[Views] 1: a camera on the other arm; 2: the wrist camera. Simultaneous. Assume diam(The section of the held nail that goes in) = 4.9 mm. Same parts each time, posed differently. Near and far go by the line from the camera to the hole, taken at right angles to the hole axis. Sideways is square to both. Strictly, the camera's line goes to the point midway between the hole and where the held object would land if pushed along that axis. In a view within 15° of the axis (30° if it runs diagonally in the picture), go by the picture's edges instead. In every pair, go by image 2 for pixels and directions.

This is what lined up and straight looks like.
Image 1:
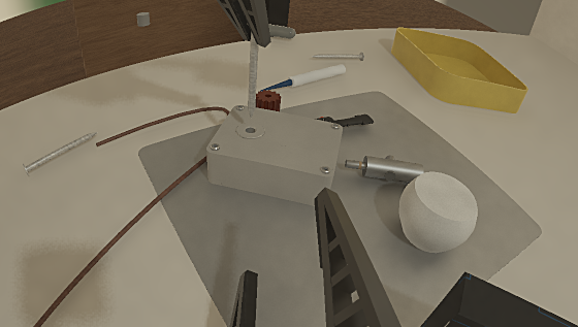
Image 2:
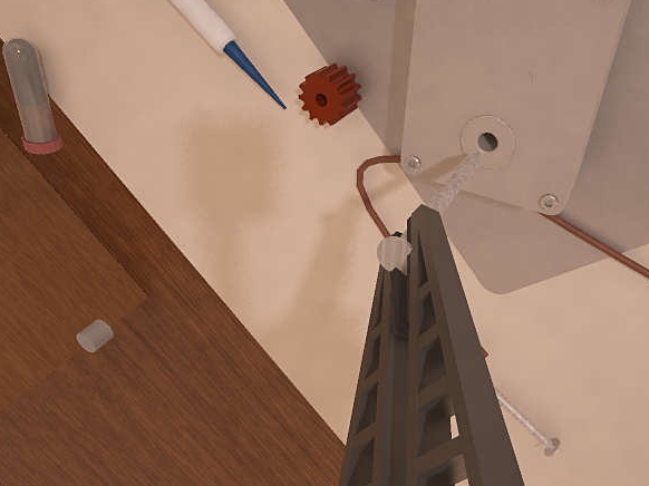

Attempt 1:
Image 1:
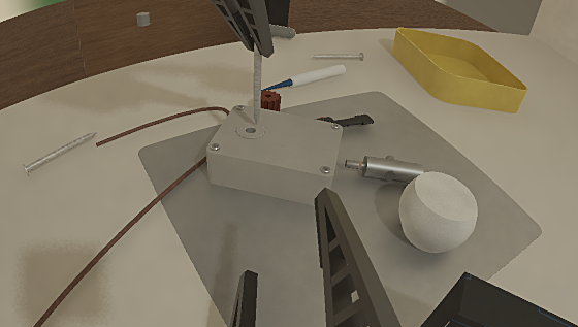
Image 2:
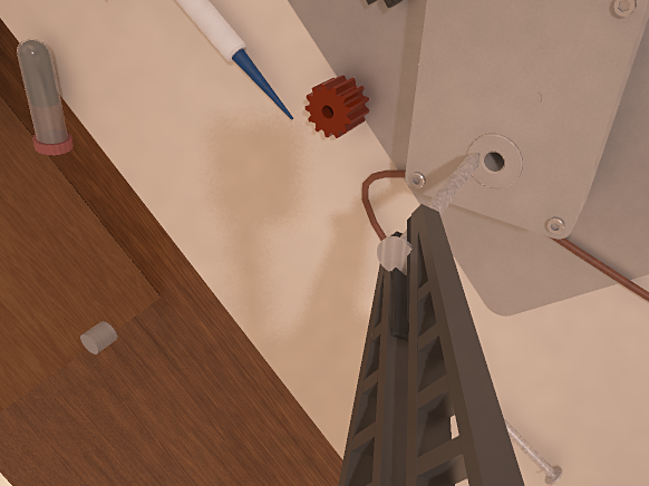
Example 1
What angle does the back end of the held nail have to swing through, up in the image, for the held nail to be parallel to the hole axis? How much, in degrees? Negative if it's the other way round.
1
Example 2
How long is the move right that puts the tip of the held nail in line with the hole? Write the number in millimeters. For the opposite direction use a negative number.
4.7
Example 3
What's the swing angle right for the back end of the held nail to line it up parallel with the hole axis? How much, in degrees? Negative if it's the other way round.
-2
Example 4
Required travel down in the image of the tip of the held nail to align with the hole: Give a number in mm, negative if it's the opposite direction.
3.2
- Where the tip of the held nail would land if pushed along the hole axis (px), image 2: (480, 151)

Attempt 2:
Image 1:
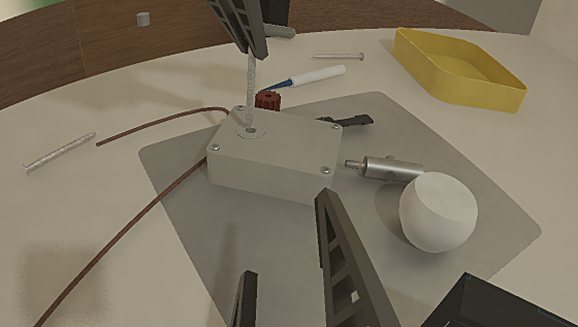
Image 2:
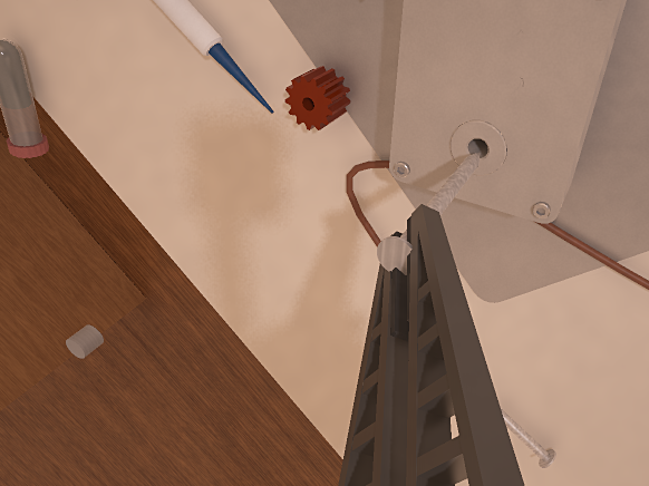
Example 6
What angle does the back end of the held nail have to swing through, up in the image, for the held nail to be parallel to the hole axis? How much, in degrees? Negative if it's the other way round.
0
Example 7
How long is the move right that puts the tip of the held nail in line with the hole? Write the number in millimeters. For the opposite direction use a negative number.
-0.9
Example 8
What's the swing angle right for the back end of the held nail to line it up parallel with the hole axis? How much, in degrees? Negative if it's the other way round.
0
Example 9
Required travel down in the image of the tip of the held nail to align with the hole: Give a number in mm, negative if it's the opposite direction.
-0.9
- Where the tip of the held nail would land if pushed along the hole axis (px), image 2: (479, 152)

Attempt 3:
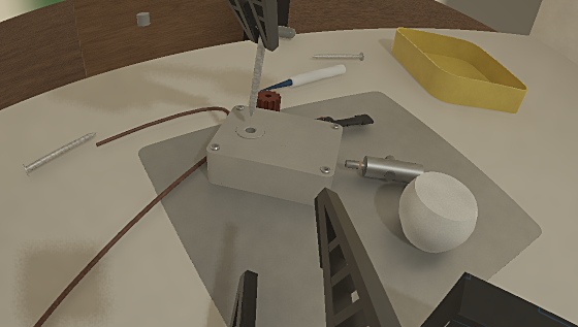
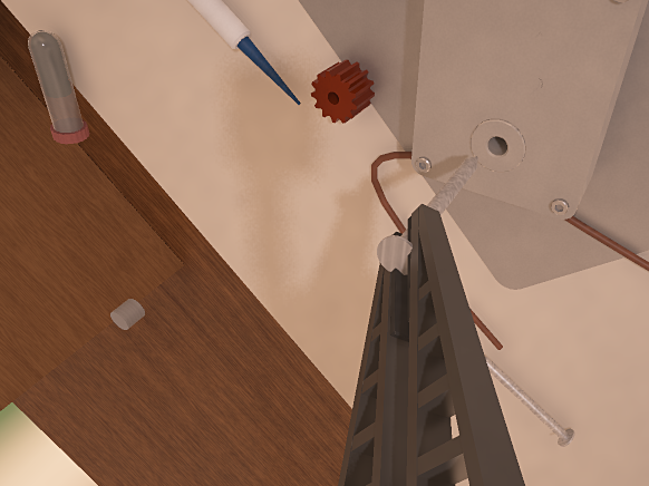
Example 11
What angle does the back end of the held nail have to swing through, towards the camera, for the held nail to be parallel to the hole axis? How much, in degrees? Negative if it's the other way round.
-6
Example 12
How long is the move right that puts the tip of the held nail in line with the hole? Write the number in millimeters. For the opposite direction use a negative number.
3.2
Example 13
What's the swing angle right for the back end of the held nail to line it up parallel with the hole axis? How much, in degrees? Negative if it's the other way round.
0
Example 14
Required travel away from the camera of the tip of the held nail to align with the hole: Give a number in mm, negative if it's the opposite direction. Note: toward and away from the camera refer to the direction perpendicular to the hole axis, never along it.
-2.9
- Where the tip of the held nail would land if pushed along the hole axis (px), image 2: (484, 147)

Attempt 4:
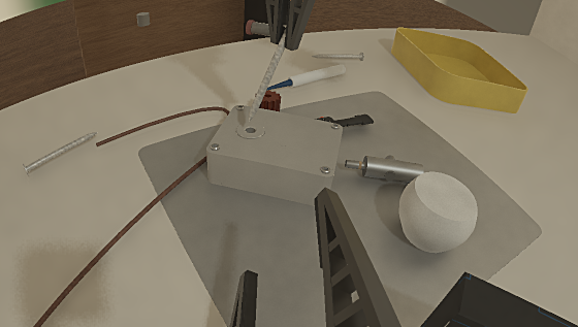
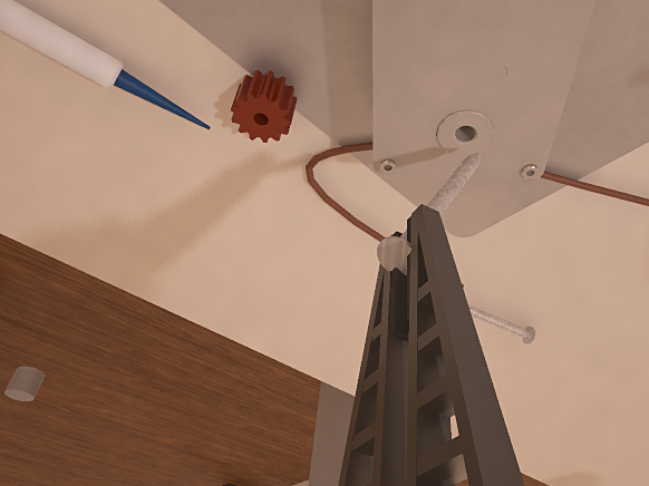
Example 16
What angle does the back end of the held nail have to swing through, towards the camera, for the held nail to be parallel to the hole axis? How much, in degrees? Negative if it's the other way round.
-20
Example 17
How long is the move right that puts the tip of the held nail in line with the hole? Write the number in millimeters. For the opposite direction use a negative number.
-3.9
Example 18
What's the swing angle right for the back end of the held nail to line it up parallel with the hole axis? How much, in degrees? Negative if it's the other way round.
20
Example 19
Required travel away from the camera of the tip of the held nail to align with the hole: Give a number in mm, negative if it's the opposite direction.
-1.0
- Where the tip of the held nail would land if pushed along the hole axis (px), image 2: (476, 136)
